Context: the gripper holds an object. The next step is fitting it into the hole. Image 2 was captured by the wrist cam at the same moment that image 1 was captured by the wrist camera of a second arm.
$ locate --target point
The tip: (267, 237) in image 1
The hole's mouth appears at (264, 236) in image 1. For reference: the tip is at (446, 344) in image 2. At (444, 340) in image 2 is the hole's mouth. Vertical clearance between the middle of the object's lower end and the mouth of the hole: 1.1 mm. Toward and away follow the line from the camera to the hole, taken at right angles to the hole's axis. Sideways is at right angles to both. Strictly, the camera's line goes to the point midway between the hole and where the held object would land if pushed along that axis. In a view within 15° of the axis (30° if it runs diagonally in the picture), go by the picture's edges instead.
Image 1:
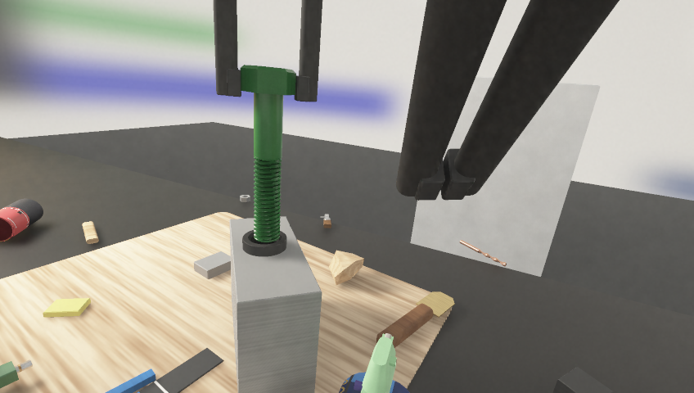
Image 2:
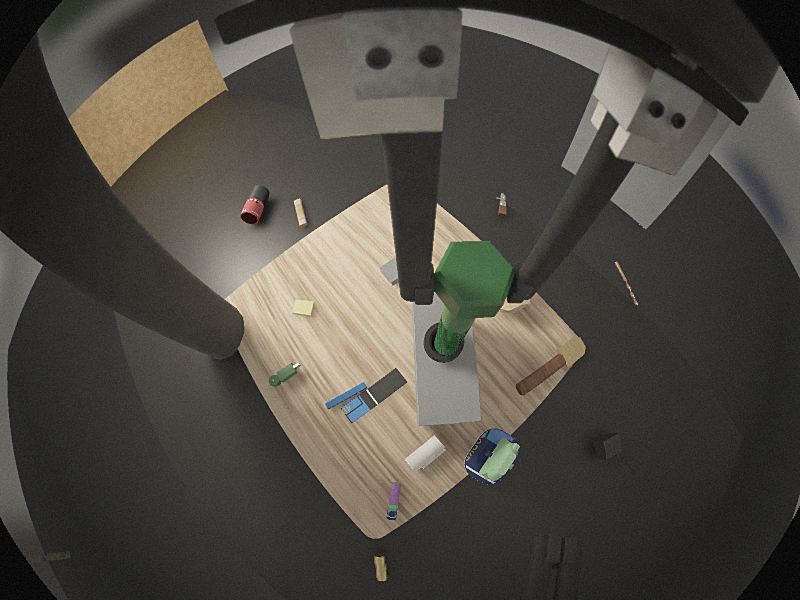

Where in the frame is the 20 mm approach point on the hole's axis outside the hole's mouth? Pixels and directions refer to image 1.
(265, 213)
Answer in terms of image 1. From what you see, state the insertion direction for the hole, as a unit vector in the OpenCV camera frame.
[-0.09, 0.94, 0.32]
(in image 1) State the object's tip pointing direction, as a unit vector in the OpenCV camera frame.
[-0.09, 0.94, 0.32]
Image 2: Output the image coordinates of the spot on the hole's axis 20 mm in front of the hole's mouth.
(447, 334)
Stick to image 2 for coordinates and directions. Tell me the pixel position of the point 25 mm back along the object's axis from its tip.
(449, 335)
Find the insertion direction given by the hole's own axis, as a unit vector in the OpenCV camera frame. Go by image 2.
[0.06, 0.39, 0.92]
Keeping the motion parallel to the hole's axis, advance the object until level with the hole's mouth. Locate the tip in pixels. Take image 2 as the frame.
(446, 344)
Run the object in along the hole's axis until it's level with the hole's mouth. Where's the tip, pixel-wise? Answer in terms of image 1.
(266, 238)
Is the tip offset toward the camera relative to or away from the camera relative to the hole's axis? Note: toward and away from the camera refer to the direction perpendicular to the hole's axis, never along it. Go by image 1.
Toward
